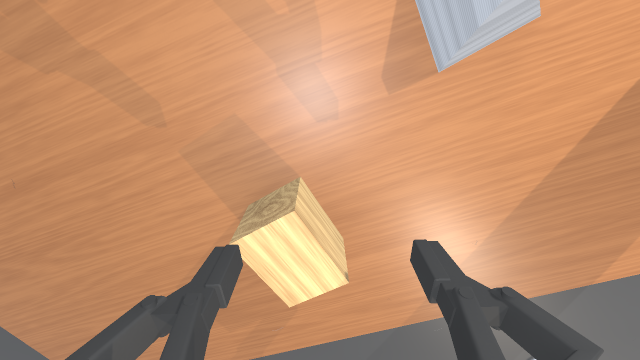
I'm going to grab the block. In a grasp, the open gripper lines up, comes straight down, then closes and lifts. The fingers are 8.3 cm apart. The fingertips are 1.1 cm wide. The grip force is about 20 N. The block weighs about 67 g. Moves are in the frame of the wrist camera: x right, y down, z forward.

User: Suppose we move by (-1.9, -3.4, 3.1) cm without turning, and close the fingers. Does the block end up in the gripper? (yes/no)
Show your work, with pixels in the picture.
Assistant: Open fingertips: (226, 184) and (360, 180)
Their height above the table: 1.3 cm
Way in: clear.
The fingers overlap it by 2.9 cm from their tips.
They meet a corner or a slope.
That's too steep for friction to hold.
Answer: no
